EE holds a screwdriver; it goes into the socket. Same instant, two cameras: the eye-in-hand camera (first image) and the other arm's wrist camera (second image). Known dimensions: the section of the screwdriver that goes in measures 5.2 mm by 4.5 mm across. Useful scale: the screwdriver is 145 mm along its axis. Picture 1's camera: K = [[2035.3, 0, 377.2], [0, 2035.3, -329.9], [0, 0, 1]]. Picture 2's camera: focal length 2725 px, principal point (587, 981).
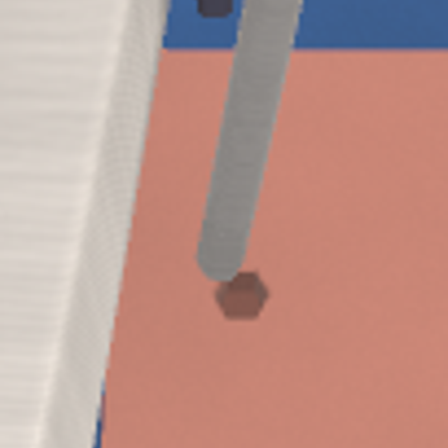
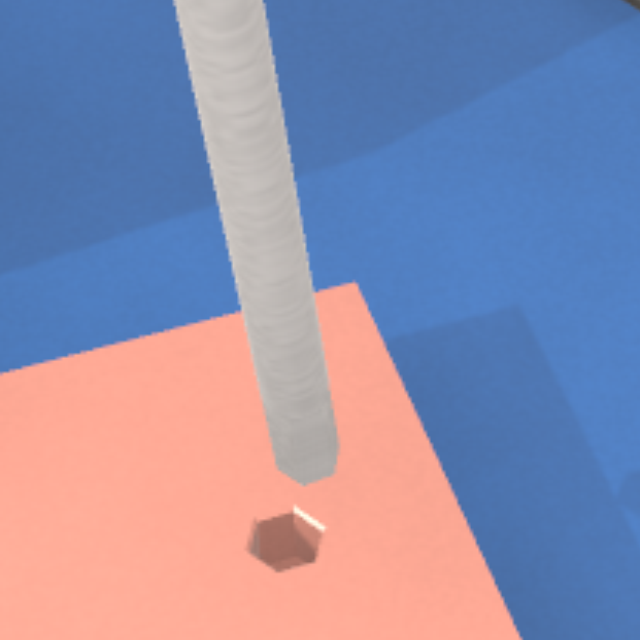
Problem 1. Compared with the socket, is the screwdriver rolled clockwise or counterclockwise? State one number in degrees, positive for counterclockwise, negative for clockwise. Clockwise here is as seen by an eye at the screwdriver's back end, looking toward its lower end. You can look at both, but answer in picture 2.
2

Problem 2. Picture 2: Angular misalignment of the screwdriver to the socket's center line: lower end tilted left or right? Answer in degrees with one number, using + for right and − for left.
4

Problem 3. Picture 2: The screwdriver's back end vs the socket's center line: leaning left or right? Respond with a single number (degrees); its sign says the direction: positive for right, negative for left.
-4

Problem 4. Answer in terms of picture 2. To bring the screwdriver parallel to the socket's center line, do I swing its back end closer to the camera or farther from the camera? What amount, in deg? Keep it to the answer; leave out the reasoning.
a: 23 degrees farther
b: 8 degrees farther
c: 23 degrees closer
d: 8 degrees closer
b

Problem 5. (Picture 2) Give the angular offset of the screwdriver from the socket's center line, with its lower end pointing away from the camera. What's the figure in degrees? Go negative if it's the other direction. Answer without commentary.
8

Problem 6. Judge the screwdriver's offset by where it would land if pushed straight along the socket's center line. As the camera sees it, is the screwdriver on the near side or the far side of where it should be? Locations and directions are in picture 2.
the far side
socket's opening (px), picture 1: (240, 293)
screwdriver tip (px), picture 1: (219, 262)
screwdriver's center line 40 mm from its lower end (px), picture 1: (264, 43)
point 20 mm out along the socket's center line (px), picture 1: (242, 215)
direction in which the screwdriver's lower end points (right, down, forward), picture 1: [-0.16, 0.71, 0.69]
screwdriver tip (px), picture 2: (308, 459)
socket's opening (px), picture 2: (286, 539)
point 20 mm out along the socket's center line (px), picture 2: (273, 372)
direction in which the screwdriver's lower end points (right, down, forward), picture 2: [0.01, 0.35, 0.94]
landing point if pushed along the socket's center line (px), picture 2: (312, 529)
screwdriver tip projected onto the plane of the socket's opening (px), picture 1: (219, 295)

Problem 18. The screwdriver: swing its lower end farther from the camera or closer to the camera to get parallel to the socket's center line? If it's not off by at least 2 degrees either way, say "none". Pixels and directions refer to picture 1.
farther

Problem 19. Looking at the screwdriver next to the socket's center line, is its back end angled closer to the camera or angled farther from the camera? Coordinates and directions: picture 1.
farther
